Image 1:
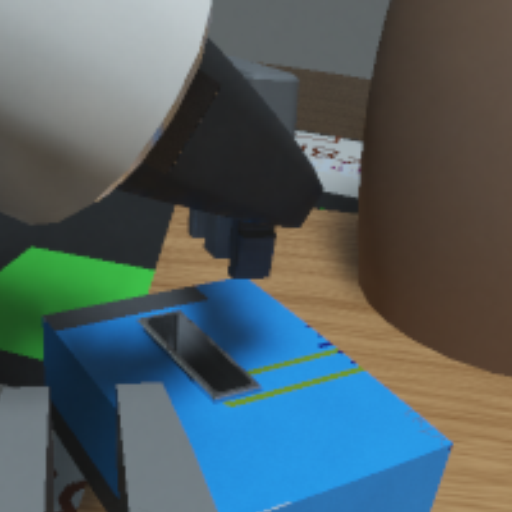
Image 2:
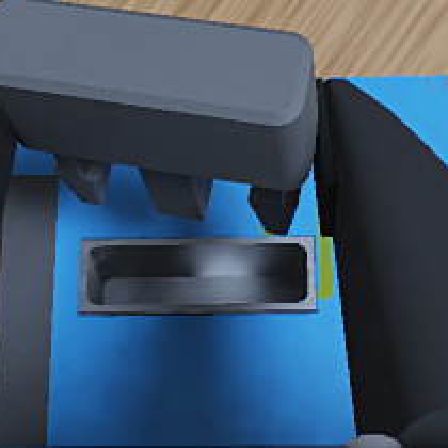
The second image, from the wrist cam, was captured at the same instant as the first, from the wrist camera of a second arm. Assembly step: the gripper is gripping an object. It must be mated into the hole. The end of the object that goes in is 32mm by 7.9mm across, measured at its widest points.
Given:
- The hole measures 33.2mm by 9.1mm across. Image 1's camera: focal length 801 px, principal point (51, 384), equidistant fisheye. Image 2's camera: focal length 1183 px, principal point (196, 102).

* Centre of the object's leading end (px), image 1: (226, 254)
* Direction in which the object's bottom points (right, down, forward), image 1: [0.00, 0.88, 0.48]
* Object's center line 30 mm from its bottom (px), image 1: (236, 112)

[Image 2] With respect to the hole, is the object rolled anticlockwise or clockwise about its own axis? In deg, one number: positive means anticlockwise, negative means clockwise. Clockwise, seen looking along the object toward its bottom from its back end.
-12

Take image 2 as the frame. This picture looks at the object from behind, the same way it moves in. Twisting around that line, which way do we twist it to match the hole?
Counterclockwise.
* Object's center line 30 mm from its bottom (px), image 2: (152, 94)
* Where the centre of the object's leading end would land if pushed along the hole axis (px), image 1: (218, 344)

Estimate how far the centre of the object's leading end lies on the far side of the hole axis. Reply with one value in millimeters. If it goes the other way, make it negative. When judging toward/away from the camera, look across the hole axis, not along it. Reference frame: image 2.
5.7
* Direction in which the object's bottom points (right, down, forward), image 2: [0.12, 0.43, 0.89]
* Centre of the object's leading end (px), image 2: (187, 191)

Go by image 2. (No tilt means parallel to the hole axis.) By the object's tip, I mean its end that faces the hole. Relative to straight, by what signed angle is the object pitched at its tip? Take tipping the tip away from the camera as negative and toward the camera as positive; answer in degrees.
+4°

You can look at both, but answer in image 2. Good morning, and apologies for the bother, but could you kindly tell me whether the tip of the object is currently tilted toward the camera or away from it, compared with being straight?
Toward
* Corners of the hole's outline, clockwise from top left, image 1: (143, 319), (178, 312), (254, 383), (216, 393)
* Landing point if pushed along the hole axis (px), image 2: (196, 236)
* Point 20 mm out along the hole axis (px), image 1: (202, 266)
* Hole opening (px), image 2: (197, 273)

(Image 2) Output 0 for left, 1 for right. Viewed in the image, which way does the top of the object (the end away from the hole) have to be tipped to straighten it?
1

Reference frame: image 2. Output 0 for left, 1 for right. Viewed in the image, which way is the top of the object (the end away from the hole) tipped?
0
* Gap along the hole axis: 21.9 mm

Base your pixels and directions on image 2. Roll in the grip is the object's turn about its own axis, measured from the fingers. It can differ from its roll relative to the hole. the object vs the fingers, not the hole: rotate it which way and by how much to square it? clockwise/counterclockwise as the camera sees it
counterclockwise, 12°
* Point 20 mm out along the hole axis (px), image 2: (189, 236)
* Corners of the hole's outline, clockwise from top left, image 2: (88, 246), (306, 243), (309, 302), (86, 305)
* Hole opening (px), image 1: (196, 349)

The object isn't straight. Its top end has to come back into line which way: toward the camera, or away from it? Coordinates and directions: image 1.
toward

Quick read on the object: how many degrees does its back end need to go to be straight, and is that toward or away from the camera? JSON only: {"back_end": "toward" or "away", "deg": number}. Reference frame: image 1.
{"back_end": "toward", "deg": 5}
